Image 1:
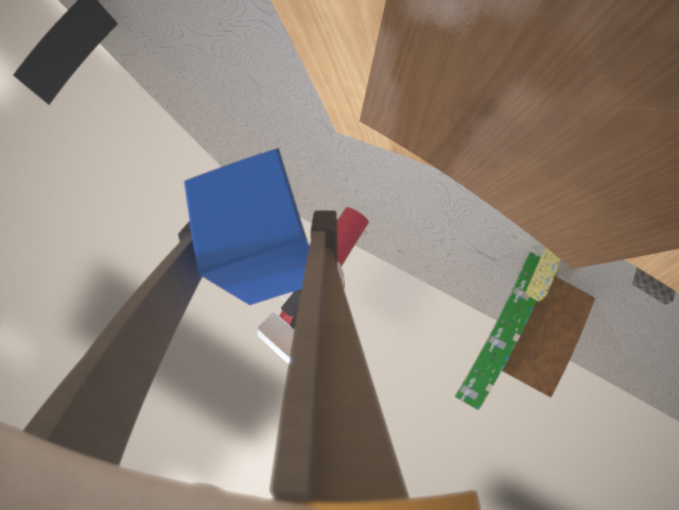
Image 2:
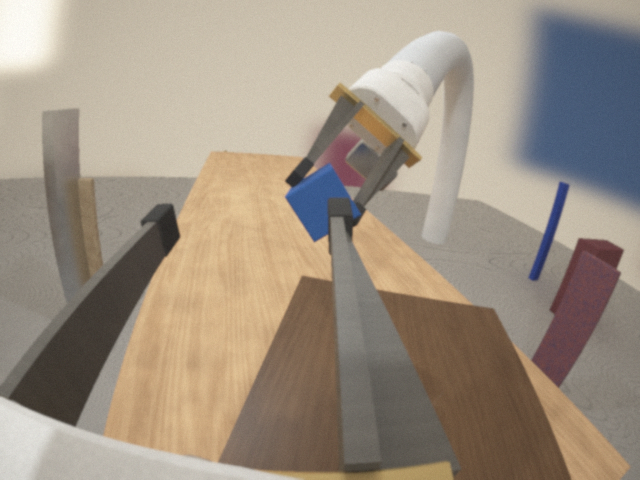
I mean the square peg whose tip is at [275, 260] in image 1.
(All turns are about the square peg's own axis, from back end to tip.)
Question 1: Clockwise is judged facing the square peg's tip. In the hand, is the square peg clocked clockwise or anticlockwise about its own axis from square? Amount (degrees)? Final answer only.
Clockwise, 18°
